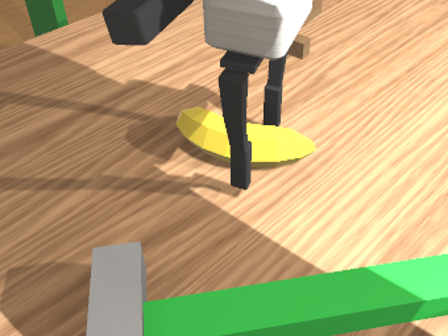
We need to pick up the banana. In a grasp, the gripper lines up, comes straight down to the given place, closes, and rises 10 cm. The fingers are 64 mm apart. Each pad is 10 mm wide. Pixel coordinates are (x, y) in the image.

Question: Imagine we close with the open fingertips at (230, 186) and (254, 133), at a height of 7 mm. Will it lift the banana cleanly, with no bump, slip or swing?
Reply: Yes
